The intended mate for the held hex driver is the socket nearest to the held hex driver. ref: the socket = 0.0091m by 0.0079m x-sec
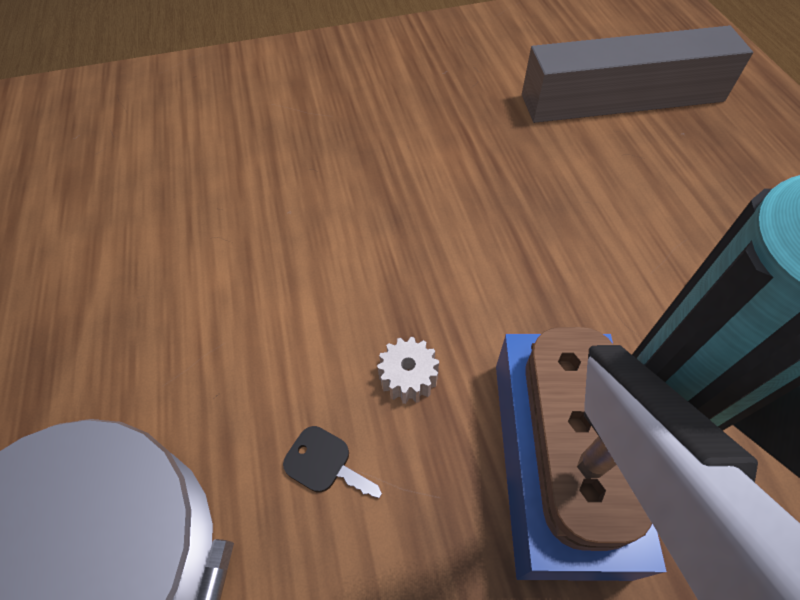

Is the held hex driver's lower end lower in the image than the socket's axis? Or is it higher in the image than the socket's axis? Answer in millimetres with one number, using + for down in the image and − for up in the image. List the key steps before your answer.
Tip at (589, 466), socket at (592, 490)
Gap along the axis ≈ 11.4 mm
Pushed straight in, it lands at (580, 475)
Its miss has a component of 15.0 px up in the image
Scale that way ≈ 3.09 px/mm
Offset = 15.0 / 3.09 = 4.9 mm
So: -4.9
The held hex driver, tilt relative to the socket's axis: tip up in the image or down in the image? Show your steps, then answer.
Tip at (589, 466)
50 mm back along its center line: (638, 423)
If it were straight, that would be at (647, 409)
The difference has a component of 13.5 px down in the image
At about 4.1 px/mm, that's 13.5 / 4.1 = 3.3 mm
Its back end leans asin(3.3 / 50) = 4° that way, so its tip points up in the image
So: Up
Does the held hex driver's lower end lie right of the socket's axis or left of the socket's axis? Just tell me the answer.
Left
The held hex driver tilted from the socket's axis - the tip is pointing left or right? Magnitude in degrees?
Right, 3°
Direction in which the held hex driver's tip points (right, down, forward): [0.08, 0.48, 0.87]
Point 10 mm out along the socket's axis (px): (601, 482)
